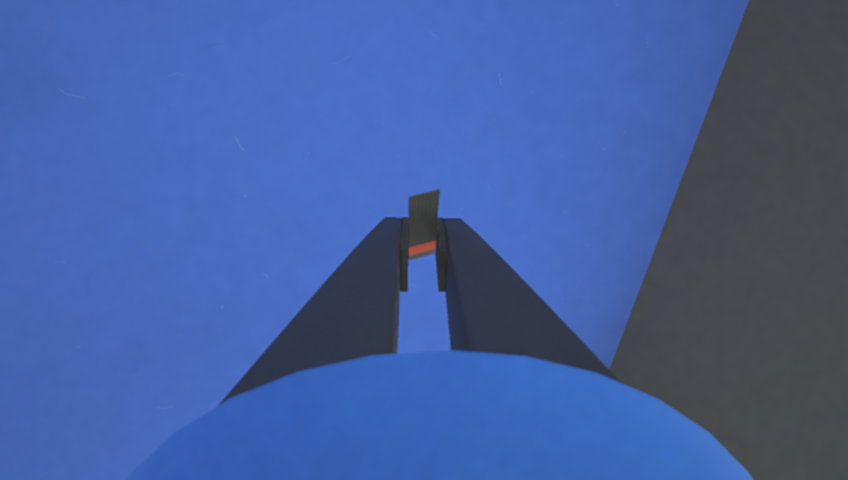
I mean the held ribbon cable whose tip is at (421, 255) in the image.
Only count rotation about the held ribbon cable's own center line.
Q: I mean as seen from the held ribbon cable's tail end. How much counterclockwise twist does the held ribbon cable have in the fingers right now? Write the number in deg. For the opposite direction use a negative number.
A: +17
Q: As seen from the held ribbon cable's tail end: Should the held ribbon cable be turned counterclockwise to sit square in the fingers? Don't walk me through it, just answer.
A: No
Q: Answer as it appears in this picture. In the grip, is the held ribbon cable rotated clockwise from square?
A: No
